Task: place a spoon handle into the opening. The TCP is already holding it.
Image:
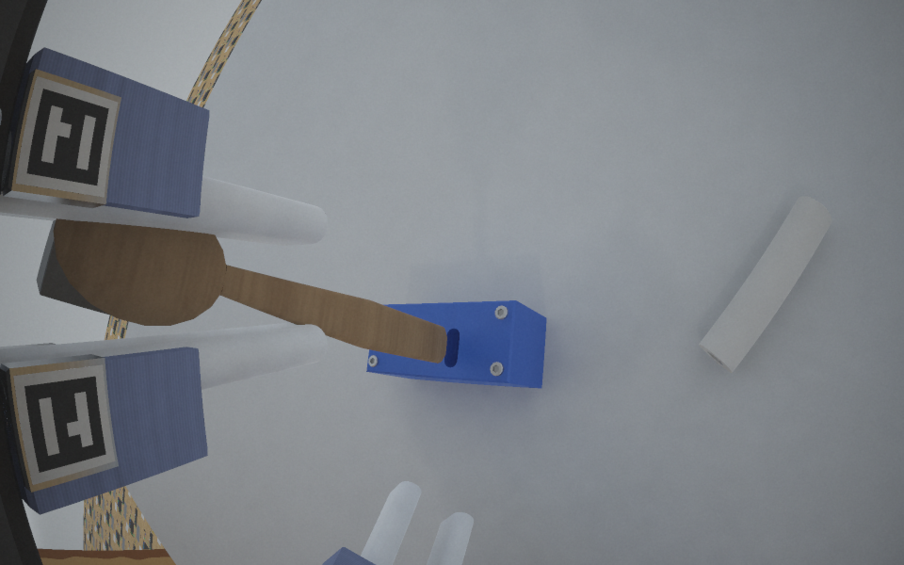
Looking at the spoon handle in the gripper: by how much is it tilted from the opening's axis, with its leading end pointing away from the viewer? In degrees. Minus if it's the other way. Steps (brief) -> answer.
Leading end at (443, 345)
50 mm back along its center line: (375, 326)
If it were straight, that would be at (363, 323)
The difference has a component of 12.2 px toward the viewer
At about 2.15 px/mm, that's 12.2 / 2.15 = 5.7 mm
Its rear end leans asin(5.7 / 50) = 7° that way, so its leading end points away from the viewer
Answer: 7
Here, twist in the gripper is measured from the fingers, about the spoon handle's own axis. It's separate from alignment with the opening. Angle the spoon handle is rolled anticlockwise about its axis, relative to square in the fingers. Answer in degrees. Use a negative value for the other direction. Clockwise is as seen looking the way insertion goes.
1
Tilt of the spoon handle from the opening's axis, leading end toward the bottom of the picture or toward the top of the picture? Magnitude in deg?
0°
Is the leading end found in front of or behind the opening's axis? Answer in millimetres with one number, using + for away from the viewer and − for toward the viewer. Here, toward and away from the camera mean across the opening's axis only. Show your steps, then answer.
Leading end at (443, 345), opening at (451, 347)
Gap along the axis ≈ 6.9 mm
Pushed straight in, it lands at (451, 348)
Its miss has a component of 0.1 px toward the viewer
Scale that way ≈ 1.91 px/mm
Offset = 0.1 / 1.91 = 0.1 mm
Answer: -0.1
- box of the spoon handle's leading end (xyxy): [439, 334, 447, 356]
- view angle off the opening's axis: 33°
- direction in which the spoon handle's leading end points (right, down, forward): [0.43, 0.25, 0.87]
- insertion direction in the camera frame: [0.53, 0.26, 0.81]
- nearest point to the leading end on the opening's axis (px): (443, 345)
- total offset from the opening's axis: 0.1 mm
